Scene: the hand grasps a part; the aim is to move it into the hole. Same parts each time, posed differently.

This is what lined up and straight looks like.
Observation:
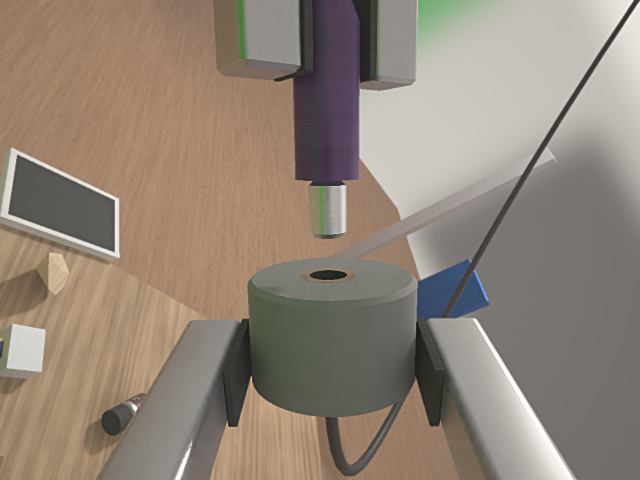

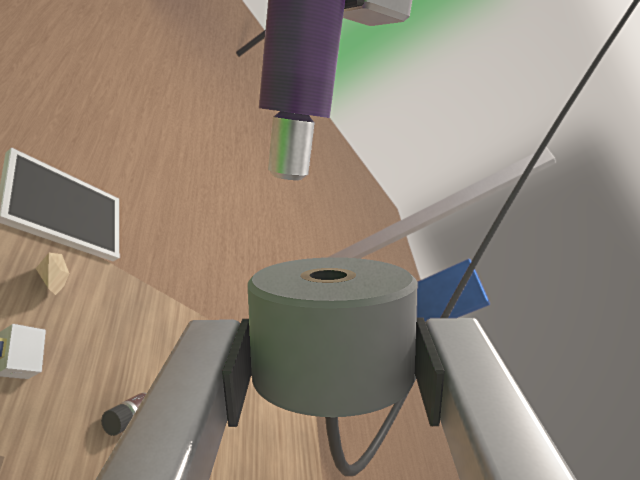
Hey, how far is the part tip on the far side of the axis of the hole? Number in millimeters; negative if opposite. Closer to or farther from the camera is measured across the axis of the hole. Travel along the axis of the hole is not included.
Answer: -6

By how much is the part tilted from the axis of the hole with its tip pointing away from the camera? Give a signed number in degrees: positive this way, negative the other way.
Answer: +5
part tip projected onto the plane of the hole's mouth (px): [290, 283]

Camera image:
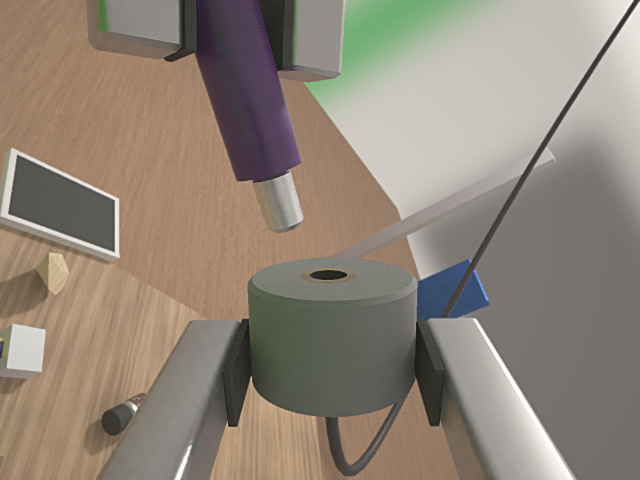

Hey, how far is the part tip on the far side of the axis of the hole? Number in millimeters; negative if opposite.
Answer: -4

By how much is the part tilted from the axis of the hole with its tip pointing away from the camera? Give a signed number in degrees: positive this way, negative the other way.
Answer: +8
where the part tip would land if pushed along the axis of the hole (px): [288, 280]

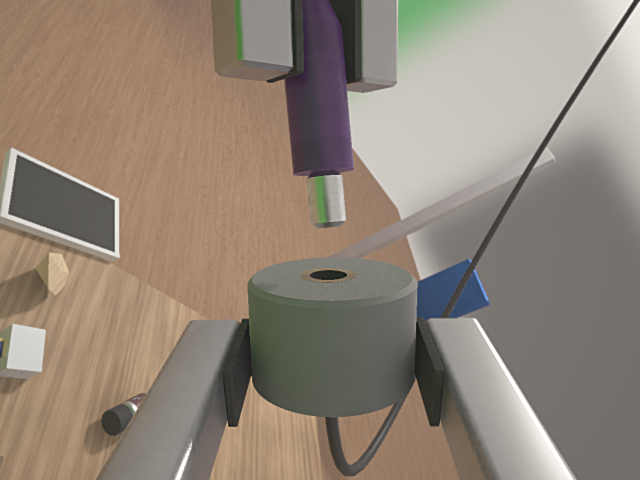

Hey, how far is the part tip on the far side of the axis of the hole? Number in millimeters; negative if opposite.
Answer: +4

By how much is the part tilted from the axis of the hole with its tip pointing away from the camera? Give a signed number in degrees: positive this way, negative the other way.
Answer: -8
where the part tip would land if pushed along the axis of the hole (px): [329, 270]

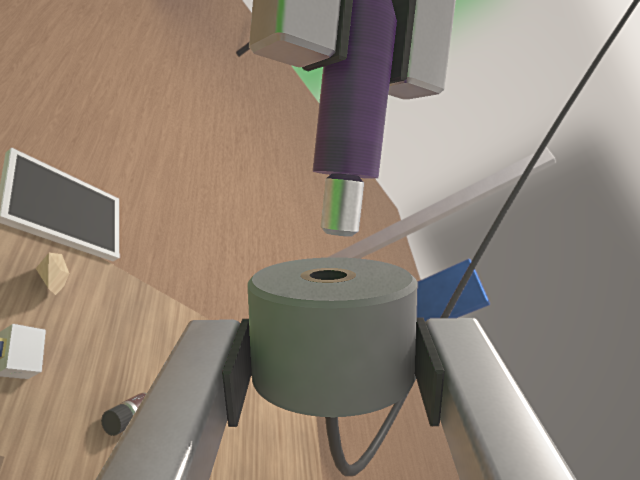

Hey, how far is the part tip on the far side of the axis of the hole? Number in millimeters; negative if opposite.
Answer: -4

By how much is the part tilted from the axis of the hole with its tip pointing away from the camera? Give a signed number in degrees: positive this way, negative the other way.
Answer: -5
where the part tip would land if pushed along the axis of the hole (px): [339, 279]

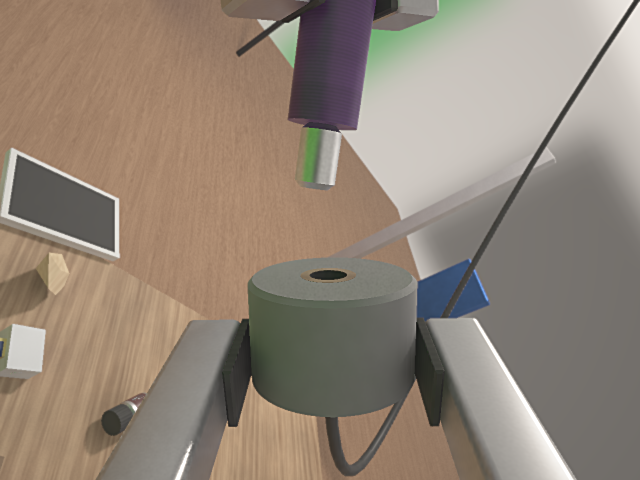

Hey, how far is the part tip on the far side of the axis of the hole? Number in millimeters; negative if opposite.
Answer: -7

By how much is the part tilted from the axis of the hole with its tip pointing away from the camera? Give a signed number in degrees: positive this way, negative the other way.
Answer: -2
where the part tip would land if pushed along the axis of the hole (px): [315, 283]

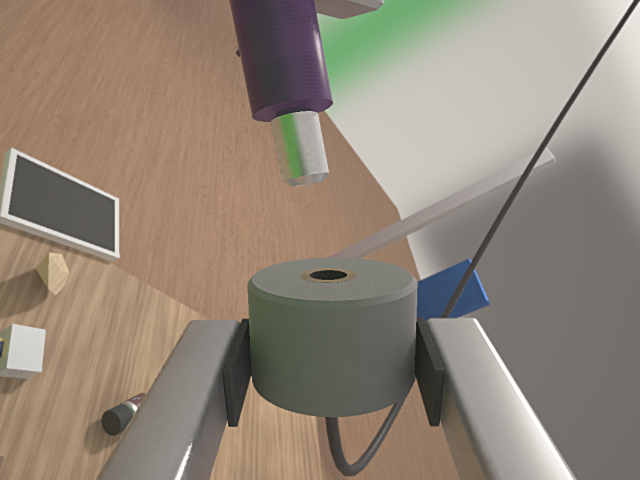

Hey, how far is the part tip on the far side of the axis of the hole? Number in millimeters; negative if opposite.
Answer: -22

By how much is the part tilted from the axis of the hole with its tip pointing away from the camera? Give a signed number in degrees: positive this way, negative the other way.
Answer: -7
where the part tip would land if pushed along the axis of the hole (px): [309, 304]
